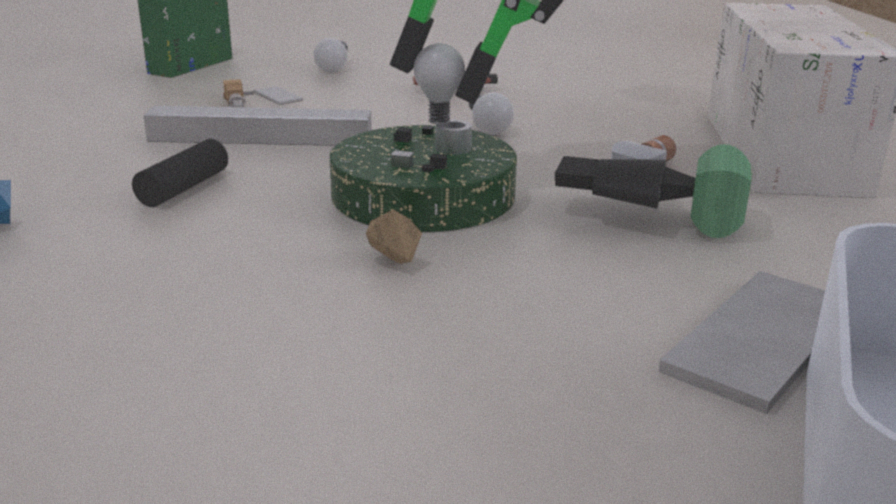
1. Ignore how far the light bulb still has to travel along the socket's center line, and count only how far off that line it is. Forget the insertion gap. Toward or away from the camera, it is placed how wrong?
Too far away from the camera
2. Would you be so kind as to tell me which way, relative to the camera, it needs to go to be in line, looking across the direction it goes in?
Toward the camera
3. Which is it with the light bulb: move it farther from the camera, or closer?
Move it closer to the camera, 4.8 mm.
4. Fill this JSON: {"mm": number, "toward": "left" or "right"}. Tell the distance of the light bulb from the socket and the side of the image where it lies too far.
{"mm": 7.5, "toward": "left"}
